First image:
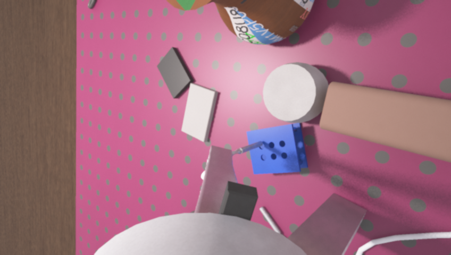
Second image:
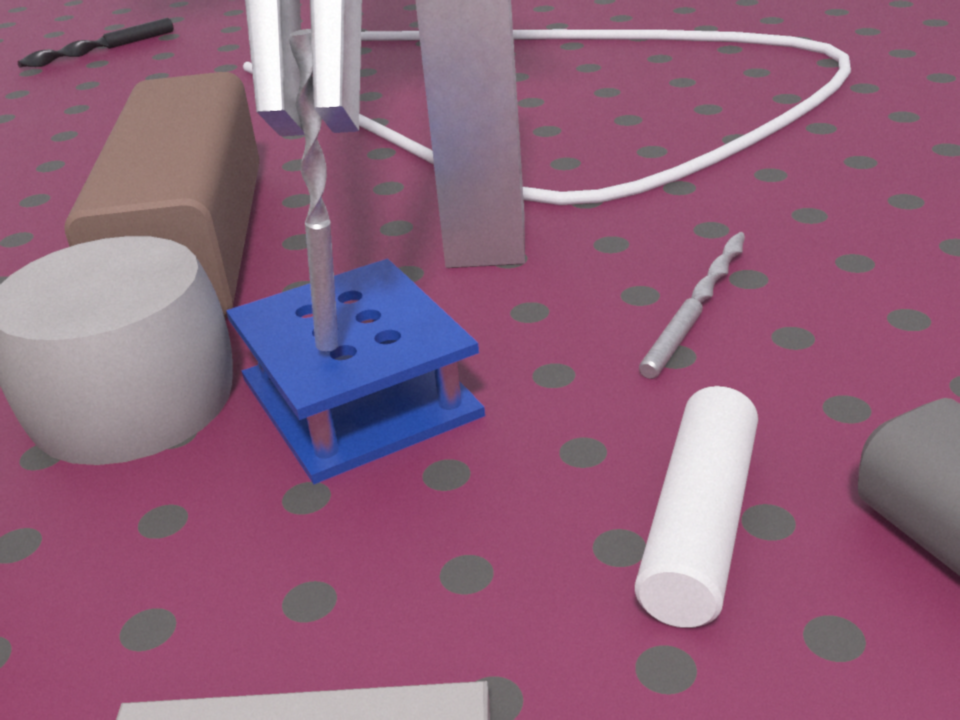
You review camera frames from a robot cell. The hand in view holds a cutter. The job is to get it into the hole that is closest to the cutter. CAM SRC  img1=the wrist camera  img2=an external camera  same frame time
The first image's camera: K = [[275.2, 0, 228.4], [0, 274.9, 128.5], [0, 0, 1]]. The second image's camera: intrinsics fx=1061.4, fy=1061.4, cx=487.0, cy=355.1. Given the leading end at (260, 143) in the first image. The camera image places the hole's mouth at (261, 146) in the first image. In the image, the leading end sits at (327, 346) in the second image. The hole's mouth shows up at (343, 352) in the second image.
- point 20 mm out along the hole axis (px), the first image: (249, 149)
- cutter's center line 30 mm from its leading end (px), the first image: (239, 151)
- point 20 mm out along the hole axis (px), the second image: (327, 267)
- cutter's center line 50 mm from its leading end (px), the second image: (309, 118)
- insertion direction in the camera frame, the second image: [0.08, 0.83, 0.56]
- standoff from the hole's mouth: 2.1 mm
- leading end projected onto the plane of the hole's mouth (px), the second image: (328, 354)
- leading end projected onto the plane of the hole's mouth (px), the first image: (262, 143)

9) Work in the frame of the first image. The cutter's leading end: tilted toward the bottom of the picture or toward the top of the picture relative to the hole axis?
up

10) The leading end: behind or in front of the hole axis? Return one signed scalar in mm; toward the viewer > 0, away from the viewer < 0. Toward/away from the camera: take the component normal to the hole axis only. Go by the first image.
1.4

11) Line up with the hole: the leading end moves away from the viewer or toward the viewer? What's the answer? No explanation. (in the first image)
away

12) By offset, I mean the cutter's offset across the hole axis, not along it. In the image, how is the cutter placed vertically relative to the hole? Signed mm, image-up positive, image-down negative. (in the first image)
+2.6 mm

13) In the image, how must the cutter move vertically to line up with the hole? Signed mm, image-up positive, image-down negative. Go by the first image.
-2.6 mm

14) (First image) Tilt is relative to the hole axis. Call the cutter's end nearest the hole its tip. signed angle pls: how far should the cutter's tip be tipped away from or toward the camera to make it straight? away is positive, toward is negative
+5.9°

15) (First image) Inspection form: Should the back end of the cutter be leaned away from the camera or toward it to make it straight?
The back end should be leaned 5.9° toward the camera.

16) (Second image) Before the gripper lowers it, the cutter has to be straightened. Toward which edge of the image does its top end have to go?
Left

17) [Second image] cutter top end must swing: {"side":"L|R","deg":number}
{"side":"L","deg":5.2}

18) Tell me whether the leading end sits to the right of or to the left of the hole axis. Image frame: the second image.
left
